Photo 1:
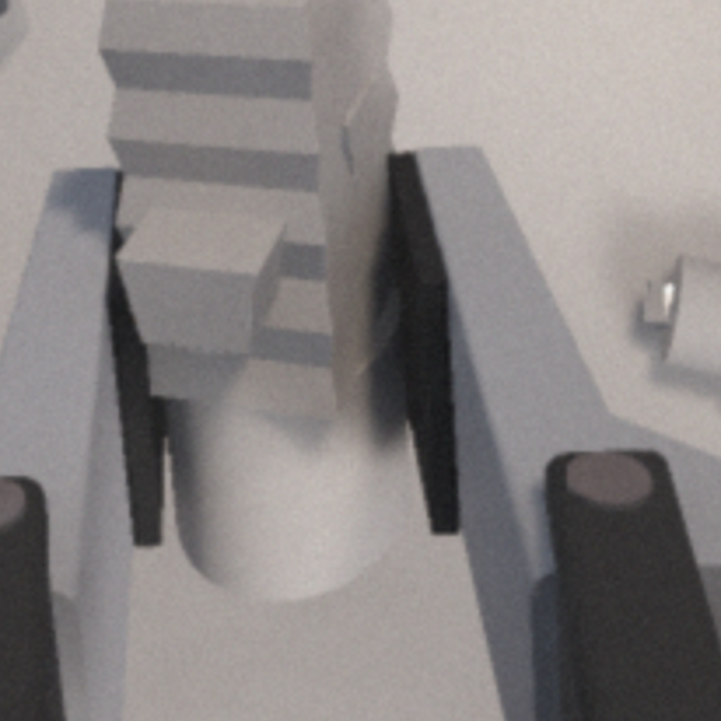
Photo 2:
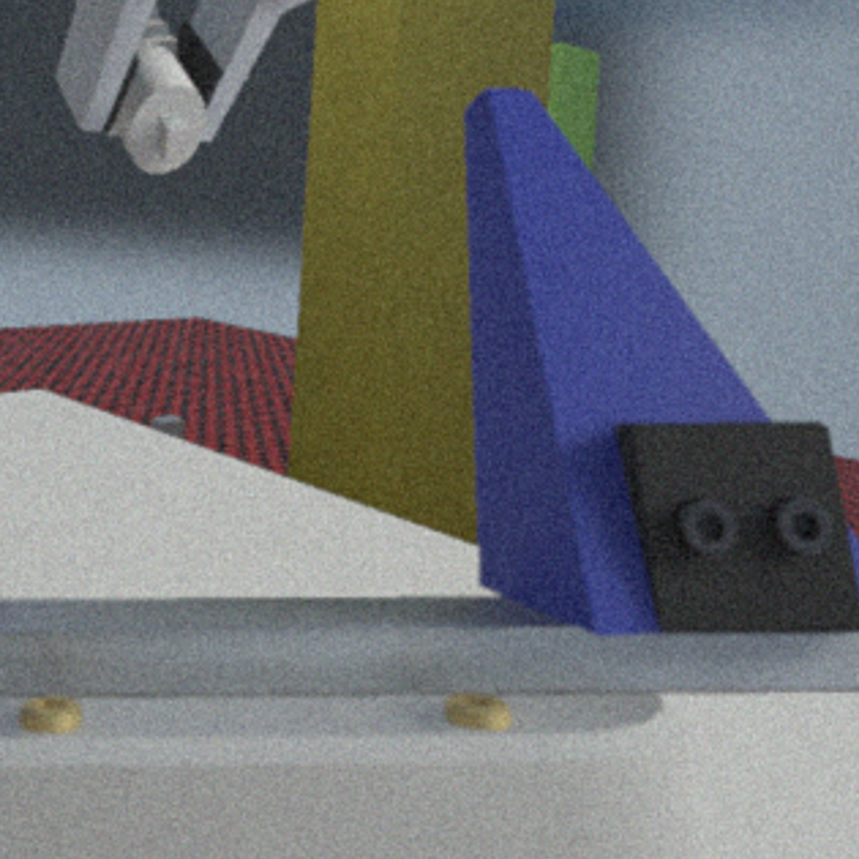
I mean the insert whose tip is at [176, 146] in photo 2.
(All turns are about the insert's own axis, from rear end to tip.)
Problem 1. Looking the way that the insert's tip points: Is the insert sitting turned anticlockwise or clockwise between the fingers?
Clockwise

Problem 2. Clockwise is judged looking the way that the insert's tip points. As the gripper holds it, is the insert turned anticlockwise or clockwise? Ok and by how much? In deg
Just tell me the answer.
Clockwise, 18 degrees

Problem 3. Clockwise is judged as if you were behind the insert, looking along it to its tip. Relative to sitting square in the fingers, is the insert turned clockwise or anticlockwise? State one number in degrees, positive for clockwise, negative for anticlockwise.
18
